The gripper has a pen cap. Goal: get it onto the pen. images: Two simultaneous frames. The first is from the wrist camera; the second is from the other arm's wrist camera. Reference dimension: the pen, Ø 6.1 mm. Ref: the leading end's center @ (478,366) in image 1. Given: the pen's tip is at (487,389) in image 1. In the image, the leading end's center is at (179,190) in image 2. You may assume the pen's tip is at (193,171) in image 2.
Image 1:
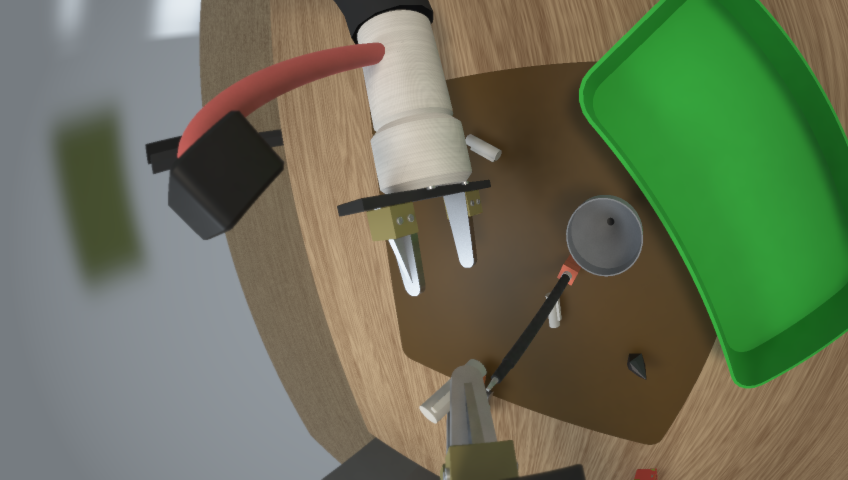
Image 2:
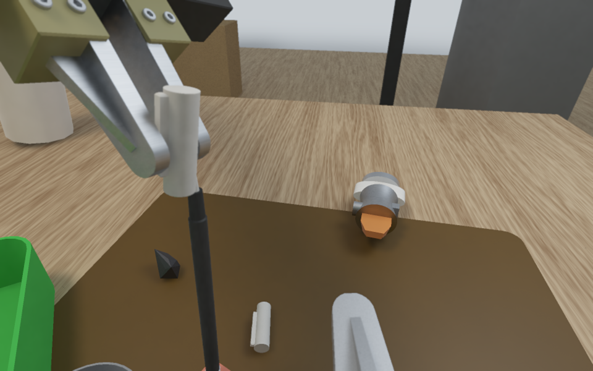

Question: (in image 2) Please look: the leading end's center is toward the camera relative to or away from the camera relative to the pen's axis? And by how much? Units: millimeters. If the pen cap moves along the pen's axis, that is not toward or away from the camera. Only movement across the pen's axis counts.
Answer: toward, 15.8 mm

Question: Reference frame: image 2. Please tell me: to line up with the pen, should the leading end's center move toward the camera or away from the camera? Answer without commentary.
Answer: away

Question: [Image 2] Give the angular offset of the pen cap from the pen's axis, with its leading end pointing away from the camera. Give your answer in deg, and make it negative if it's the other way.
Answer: -1

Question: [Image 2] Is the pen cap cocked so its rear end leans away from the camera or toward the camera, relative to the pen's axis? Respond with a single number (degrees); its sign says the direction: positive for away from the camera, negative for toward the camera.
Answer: 1

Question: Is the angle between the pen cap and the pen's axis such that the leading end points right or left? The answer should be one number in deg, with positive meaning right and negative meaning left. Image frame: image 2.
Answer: -7

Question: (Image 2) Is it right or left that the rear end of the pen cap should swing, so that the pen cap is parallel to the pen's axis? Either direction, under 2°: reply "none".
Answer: left
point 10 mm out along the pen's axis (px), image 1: (475,404)
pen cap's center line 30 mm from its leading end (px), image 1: (430,412)
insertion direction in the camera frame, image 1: [0.65, -0.37, 0.67]
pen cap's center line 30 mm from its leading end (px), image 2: (182,93)
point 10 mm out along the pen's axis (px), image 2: (190,145)
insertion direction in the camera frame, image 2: [-0.06, 0.88, 0.47]
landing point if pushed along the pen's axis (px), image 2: (180,195)
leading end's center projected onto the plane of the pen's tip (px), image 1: (480,364)

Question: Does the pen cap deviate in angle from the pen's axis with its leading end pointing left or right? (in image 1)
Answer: right

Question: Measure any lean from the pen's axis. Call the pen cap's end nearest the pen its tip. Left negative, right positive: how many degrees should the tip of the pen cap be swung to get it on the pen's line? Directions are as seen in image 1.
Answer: -3°
